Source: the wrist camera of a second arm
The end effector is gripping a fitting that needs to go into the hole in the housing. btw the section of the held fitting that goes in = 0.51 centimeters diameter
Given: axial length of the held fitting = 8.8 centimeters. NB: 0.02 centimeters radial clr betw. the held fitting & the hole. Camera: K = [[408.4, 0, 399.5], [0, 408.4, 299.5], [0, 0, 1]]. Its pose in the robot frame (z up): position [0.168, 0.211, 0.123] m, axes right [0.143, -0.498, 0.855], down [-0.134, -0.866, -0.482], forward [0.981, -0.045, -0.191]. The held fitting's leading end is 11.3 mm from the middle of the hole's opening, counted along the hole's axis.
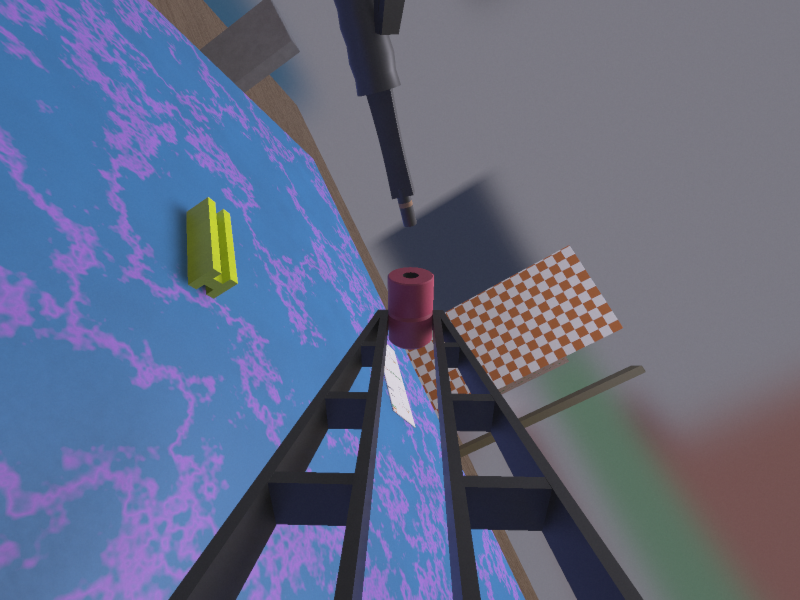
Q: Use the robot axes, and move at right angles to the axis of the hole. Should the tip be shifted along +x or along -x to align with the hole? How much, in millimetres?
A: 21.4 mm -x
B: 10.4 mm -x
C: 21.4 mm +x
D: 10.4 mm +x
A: A

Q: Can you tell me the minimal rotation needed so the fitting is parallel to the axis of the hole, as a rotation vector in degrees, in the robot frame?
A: [12, 7, -4]

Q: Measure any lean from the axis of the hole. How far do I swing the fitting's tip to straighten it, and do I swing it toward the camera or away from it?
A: 6°, toward the camera

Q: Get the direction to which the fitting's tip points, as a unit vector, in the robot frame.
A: [0.41, -0.86, -0.30]

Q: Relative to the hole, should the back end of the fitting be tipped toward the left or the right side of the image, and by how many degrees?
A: Toward the right side, 13 degrees

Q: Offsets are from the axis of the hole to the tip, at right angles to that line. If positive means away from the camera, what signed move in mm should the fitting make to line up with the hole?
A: -22.7 mm

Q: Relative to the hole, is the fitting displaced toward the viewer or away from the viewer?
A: Away from the viewer
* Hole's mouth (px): [410, 275]
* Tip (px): [410, 224]
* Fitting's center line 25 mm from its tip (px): [394, 157]
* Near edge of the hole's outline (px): [410, 278]
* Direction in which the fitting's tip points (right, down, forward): [0.23, 0.83, 0.50]
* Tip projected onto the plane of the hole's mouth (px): [410, 252]
